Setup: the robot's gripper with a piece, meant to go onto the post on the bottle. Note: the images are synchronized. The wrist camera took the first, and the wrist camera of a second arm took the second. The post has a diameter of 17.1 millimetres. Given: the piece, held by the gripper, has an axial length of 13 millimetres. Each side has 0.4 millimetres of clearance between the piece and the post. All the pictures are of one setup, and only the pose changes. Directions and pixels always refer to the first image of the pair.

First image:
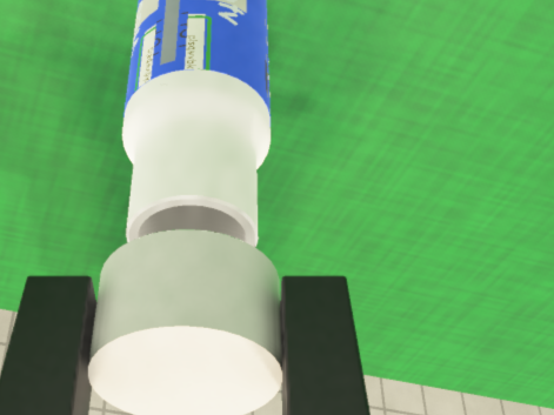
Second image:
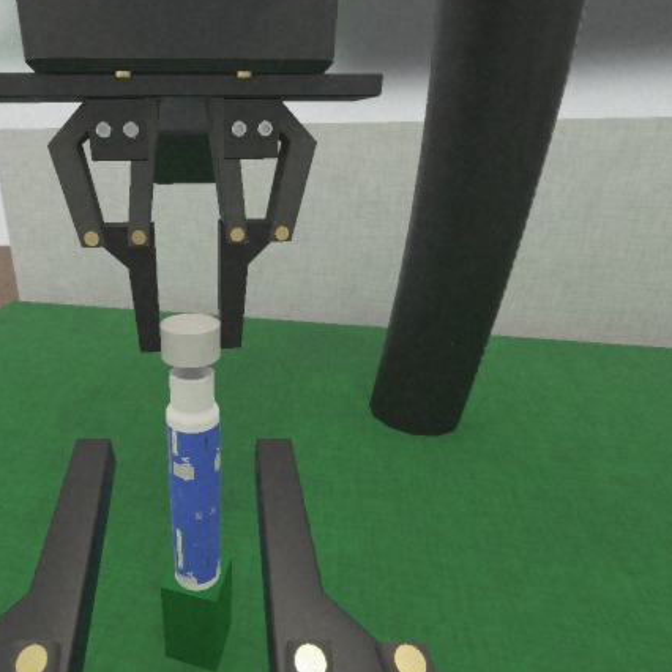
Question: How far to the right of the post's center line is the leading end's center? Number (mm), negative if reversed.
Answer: 0.0
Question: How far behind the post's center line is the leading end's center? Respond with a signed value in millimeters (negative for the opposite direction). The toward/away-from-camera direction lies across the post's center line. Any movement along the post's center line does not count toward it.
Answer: 0.1
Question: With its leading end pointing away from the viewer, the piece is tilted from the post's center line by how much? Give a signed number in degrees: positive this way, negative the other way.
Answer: 0.3
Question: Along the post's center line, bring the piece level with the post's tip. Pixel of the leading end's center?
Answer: [192, 239]
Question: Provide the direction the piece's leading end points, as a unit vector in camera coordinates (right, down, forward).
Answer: [0.00, -0.70, 0.71]
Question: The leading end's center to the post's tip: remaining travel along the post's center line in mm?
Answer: 6.6 mm

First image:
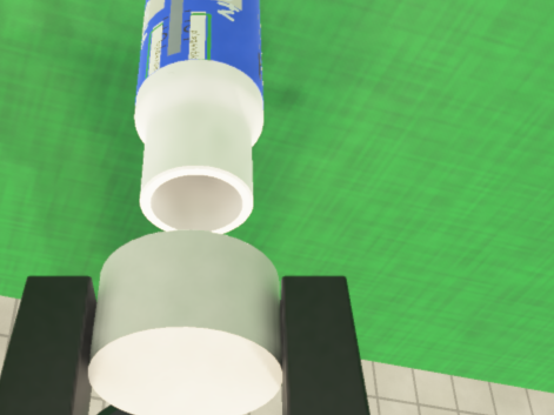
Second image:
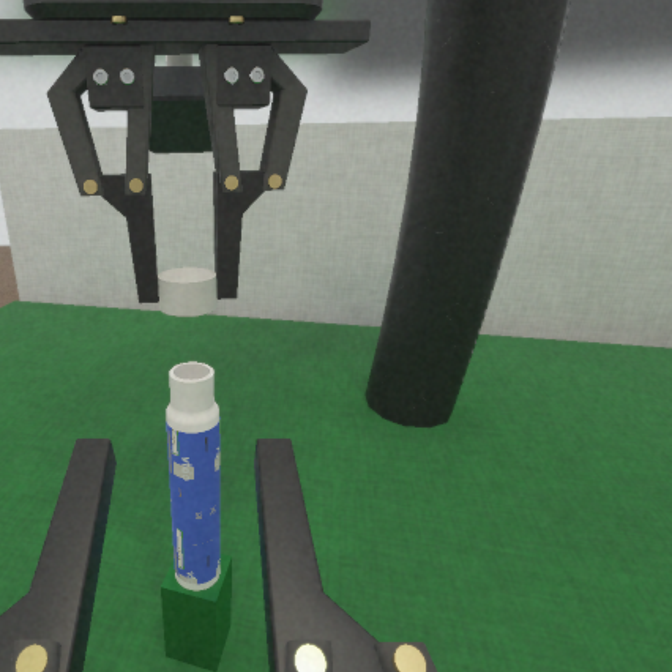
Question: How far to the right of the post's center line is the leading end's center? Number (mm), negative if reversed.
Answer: -0.6
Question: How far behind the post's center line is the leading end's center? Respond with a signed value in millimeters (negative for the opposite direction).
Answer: -11.8
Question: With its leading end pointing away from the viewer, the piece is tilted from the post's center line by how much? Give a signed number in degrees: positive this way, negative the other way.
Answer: 0.0
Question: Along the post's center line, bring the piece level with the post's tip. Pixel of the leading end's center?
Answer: [194, 152]
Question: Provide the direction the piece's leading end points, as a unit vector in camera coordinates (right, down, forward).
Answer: [0.00, -0.71, 0.71]
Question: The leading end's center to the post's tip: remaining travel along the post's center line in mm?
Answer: 21.7 mm
